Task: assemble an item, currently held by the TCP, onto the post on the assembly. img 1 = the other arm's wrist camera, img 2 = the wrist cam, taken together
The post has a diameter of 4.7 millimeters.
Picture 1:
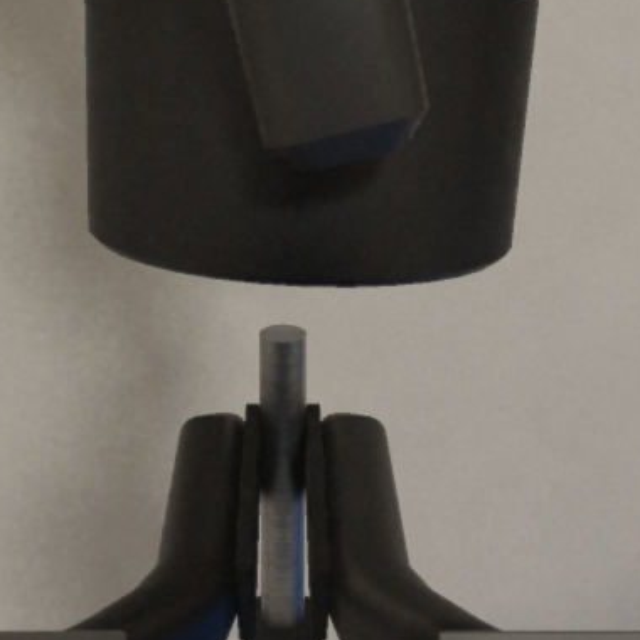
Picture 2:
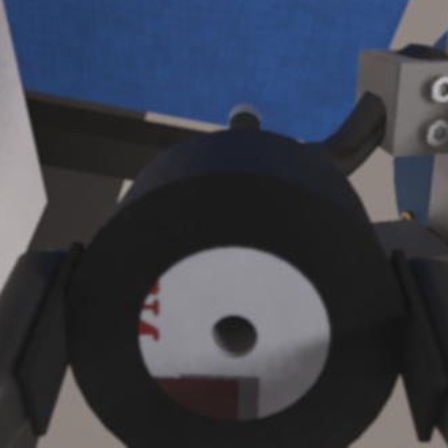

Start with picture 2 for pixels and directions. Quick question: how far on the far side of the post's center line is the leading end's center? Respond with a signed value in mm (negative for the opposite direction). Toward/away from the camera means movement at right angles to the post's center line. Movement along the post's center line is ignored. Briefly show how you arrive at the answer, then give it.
Picture 2: leading end at (242, 253), post at (243, 232)
Picture 1: leading end at (298, 232), post at (282, 333)
Let g be the gap along the axis, d the offset away from picture 2's camera, and s the offset to the right in picture 2
s ≈ -0.1 mm
In picture 2 it looks 3.1 mm out along the axis: 0.43 g + 0.9 d = 3.1
In picture 1 it looks 9.4 mm out along the axis: 0.93 g - 0.01 d - 0.37 s = 9.4
Solving: g = 10.1 mm, d = -1.4 mm
Answer: -1.4

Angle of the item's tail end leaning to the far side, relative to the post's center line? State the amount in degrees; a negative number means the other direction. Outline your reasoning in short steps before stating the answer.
Leading end at (242, 253)
20 mm back along its center line: (234, 330)
If it were straight, that would be at (241, 337)
The difference has a component of 6.5 px to the near side
At about 7.71 px/mm, that's 6.5 / 7.71 = 0.8 mm
Its tail end leans asin(0.8 / 20) = 2° that way, so its leading end points to the far side
Answer: -2

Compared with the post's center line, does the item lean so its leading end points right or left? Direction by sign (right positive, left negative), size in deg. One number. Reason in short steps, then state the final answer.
Leading end at (242, 253)
20 mm back along its center line: (234, 330)
If it were straight, that would be at (241, 337)
The difference has a component of 6.4 px left
At about 8.75 px/mm, that's 6.4 / 8.75 = 0.7 mm
Its tail end leans asin(0.7 / 20) = 2° that way, so its leading end points right
Answer: 2
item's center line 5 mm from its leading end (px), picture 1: (300, 180)
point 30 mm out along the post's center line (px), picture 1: (282, 13)
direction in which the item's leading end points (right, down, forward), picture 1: [-0.04, 0.98, 0.21]
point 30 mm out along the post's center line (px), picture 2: (241, 348)
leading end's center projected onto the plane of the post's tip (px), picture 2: (242, 224)
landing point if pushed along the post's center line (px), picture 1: (297, 332)
